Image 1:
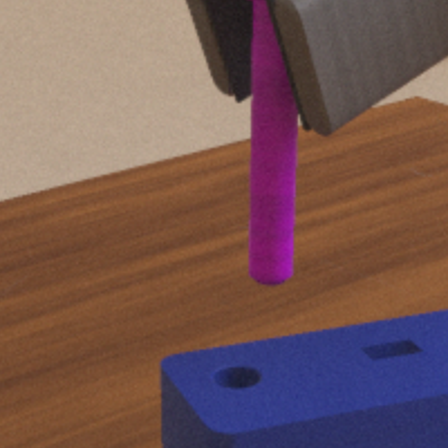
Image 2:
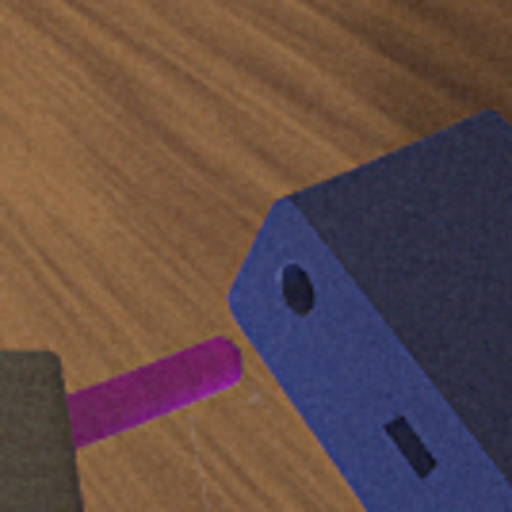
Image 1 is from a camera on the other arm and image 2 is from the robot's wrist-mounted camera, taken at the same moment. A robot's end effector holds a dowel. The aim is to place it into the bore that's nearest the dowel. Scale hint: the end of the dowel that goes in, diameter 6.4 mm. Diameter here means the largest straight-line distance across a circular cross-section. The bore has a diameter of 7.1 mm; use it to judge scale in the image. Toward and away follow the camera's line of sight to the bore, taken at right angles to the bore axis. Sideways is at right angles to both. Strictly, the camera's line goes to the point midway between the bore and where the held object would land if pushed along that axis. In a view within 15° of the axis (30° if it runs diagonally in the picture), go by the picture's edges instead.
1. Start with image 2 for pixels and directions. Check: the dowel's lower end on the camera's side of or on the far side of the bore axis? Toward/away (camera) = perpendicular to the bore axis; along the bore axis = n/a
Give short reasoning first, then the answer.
Image 2: tip at x=232, y=357, bore at x=295, y=289
Image 1: tip at x=270, y=279, bore at x=236, y=376
Let g be the gap along the axis, d the offset away from image 2's camera, and s the offset downward in image 2
s ≈ 4.6 mm
In image 2 it looks 9.8 mm out along the axis: 0.83 g + 0.55 d - 0.01 s = 9.8
In image 1 it looks 14.0 mm out along the axis: 0.89 g - 0.46 d = 14.0
Solving: g = 14.0 mm, d = -3.3 mm
Answer: Camera's side
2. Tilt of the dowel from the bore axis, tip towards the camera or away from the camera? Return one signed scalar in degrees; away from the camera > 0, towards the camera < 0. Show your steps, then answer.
If it were straight, the dowel would be seen about 60° from end-on
It's seen about 60° from end-on
Its back end leans 60 - 60 = 0°
Answer: 0
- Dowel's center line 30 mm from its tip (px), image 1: x=276, y=68
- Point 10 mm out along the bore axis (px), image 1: x=237, y=314
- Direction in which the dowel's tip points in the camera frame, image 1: [-0.01, 0.85, 0.53]
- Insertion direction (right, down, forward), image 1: [-0.01, 0.85, 0.53]
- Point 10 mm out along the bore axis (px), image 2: x=232, y=316
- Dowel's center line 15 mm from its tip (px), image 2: x=123, y=402
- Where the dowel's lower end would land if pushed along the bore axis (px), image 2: x=323, y=315
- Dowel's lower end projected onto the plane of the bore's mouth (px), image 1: x=267, y=366
